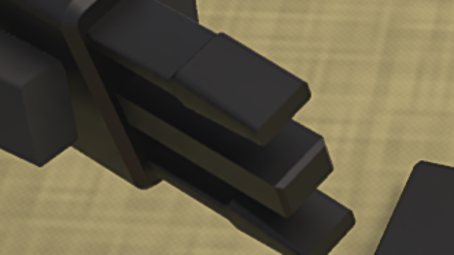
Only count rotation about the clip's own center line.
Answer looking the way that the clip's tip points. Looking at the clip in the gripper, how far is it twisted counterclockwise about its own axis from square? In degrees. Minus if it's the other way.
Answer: -13
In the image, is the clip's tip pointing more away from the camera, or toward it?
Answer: toward
